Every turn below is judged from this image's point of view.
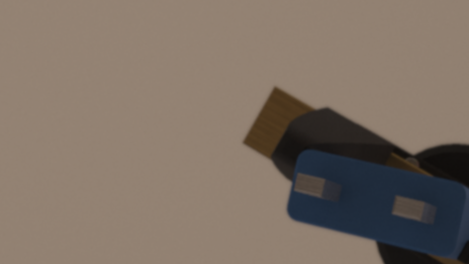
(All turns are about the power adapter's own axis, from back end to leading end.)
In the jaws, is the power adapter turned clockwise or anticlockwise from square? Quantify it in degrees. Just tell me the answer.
Anticlockwise, 18°

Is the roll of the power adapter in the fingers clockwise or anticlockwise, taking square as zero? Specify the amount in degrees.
Anticlockwise, 18°
